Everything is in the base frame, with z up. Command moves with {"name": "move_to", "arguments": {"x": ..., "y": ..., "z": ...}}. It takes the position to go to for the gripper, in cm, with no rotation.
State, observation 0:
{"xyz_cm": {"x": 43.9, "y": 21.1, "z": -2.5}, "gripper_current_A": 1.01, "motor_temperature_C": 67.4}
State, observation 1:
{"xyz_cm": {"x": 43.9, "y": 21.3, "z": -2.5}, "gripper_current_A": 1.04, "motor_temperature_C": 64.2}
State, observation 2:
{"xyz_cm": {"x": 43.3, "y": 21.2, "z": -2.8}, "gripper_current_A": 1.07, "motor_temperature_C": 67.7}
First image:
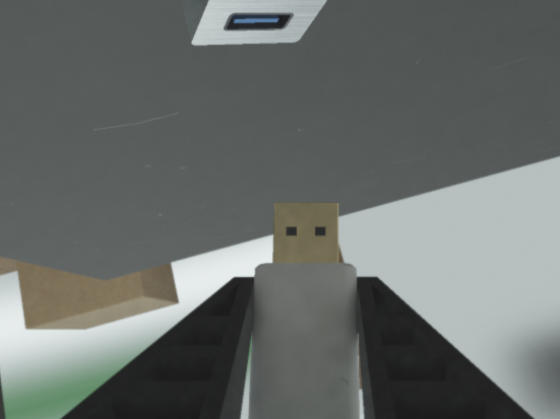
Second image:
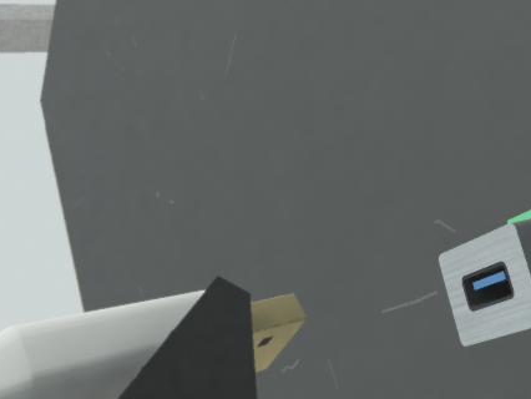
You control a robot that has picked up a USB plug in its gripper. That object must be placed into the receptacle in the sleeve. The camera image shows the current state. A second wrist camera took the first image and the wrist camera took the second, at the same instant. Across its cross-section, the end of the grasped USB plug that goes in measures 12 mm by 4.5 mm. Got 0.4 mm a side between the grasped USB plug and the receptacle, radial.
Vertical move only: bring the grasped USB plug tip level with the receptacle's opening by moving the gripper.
{"name": "move_to", "arguments": {"x": 43.3, "y": 21.2, "z": -6.7}}
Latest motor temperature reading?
67.7 C
